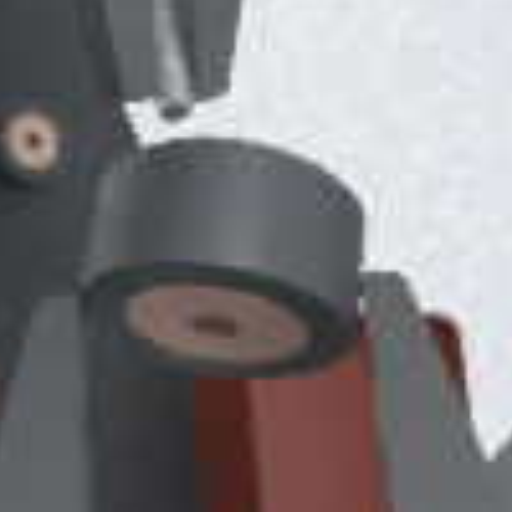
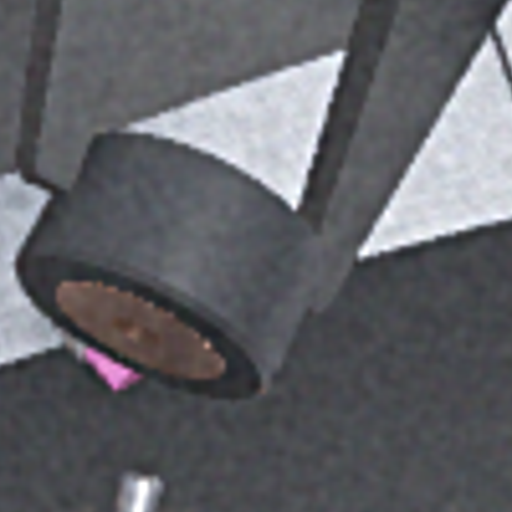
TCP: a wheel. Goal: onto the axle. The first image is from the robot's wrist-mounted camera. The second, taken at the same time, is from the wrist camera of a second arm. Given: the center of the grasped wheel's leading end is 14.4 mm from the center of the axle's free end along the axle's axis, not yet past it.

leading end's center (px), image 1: (234, 205)
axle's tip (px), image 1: (176, 113)
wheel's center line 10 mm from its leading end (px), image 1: (221, 286)
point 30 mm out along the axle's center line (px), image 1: (225, 334)
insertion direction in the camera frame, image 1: [-0.25, -0.83, 0.50]
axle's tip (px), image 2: (142, 475)
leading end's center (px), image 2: (137, 332)
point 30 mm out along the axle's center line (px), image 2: (200, 197)
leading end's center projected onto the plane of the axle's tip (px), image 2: (109, 470)
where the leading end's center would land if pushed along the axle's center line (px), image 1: (210, 106)
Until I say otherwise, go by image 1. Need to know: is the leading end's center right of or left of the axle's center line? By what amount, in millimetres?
right, 4 mm
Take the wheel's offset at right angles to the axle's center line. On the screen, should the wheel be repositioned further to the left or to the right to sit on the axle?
It should be repositioned further to the left.
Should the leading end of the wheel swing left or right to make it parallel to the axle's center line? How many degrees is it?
left, 19.9 degrees
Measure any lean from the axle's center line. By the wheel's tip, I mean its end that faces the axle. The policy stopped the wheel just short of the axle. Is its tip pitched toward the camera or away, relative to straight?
Its tip is pitched toward the camera.
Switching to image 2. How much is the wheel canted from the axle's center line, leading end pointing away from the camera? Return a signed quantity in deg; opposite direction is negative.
-14.4
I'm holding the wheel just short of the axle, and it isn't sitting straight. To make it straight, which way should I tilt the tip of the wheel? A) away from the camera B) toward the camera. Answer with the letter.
A
